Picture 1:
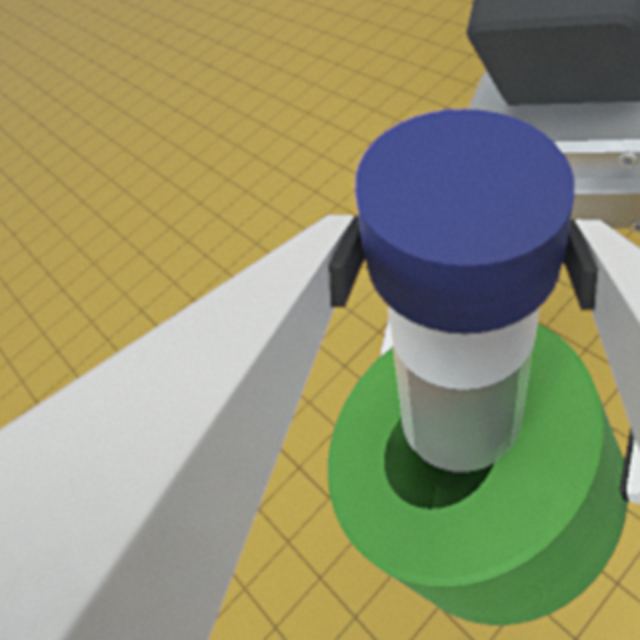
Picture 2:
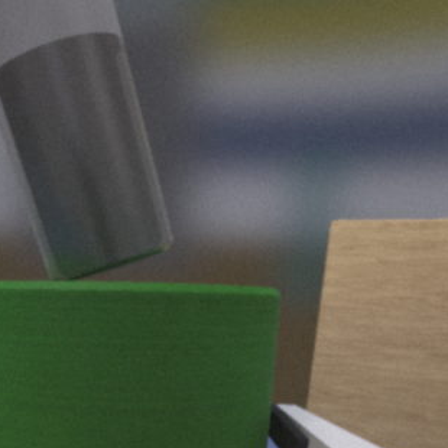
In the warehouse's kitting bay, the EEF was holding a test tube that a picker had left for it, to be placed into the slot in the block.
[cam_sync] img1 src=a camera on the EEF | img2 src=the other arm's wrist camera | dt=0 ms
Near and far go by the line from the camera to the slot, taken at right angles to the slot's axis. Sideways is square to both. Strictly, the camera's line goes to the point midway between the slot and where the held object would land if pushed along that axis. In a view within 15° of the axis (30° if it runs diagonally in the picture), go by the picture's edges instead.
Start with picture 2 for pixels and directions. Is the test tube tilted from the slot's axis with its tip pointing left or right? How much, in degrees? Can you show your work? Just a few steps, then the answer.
Tip at (113, 265)
30 mm back along its center line: (54, 70)
If it were straight, that would be at (114, 68)
The difference has a component of 58.6 px left
At about 6.34 px/mm, that's 58.6 / 6.34 = 9.2 mm
Its back end leans asin(9.2 / 30) = 18° that way, so its tip points right
So: 18 deg right
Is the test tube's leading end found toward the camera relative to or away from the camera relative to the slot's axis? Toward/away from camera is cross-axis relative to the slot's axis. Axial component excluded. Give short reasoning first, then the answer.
Picture 2: tip at (113, 265), slot at (136, 287)
Picture 1: tip at (462, 417), slot at (440, 448)
Let g be the gap along the axis, d the offset away from picture 2's camera, and s the offset to the right in picture 2
s ≈ -4.2 mm
In picture 2 it looks 3.6 mm out along the axis: 1.0 g - 0.02 d = 3.6
In picture 1 it looks 6.9 mm across the axis (right is positive): -0.81 d - 0.58 s = 6.9
Solving: g = 3.5 mm, d = -5.5 mm
So: Toward
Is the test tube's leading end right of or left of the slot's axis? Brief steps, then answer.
Tip at (113, 265), slot at (136, 287)
Gap along the axis ≈ 3.4 mm
Pushed straight in, it lands at (112, 286)
Its miss has a component of 23.1 px left
Scale that way ≈ 5.48 px/mm
Offset = 23.1 / 5.48 = 4.2 mm
So: Left
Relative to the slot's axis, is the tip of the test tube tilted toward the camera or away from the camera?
Away
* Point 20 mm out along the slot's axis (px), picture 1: (399, 402)
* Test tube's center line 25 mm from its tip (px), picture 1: (463, 344)
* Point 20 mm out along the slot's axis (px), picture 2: (138, 169)
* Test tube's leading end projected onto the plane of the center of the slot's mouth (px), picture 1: (468, 424)
